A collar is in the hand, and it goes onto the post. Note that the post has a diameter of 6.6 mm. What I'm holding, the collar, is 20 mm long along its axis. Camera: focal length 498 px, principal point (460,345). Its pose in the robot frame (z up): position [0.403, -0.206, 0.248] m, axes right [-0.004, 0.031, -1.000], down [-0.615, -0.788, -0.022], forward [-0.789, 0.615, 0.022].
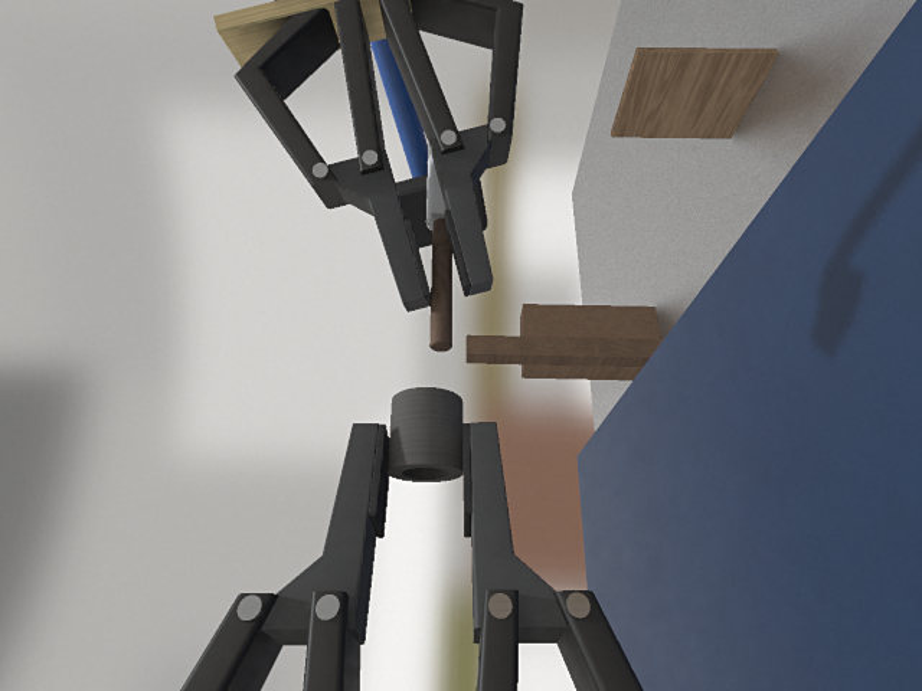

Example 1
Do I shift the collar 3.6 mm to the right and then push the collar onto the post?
Yes. It's already straight, so go ahead.
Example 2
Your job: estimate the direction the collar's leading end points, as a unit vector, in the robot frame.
[0.17, 0.98, 0.04]
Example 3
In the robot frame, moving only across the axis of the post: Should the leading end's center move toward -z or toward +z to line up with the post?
-z
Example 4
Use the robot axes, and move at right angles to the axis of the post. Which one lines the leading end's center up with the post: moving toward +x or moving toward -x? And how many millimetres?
1.2 mm +x
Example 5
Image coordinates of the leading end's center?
(427,400)
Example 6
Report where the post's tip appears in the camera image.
(440,347)
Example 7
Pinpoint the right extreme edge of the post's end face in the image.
(450,347)
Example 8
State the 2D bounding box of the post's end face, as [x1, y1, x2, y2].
[430, 342, 450, 352]
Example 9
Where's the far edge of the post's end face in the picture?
(440,352)
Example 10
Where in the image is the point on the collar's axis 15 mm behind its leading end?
(426,453)
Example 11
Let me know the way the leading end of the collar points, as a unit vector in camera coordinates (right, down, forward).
[-0.01, -0.88, 0.47]
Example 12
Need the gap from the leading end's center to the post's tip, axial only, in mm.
16.0
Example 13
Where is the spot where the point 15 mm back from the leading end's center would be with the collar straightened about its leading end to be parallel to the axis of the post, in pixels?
(426,453)
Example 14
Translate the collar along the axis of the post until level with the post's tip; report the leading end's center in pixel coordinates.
(428,349)
